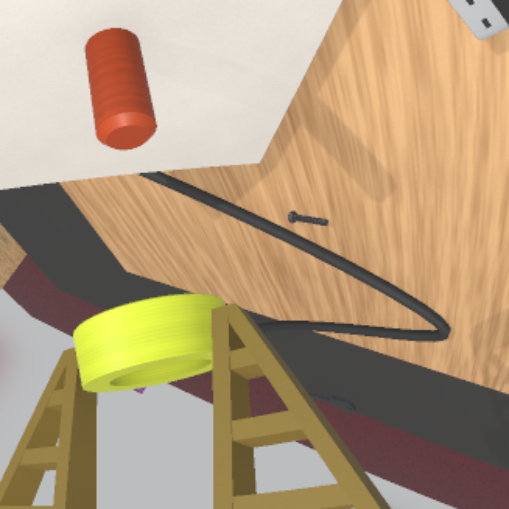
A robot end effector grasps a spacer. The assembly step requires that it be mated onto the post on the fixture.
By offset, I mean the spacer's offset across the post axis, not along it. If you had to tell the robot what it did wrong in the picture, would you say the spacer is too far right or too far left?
I'd say it's too far left.

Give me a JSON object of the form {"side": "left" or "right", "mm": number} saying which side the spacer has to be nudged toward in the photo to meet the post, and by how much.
{"side": "right", "mm": 1.9}

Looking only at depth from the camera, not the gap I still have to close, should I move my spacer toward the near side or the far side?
Toward the far side.

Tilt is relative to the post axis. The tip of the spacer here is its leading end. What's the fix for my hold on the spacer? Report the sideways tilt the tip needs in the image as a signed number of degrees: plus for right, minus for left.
2°

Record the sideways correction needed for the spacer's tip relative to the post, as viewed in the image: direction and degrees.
Right, 2°
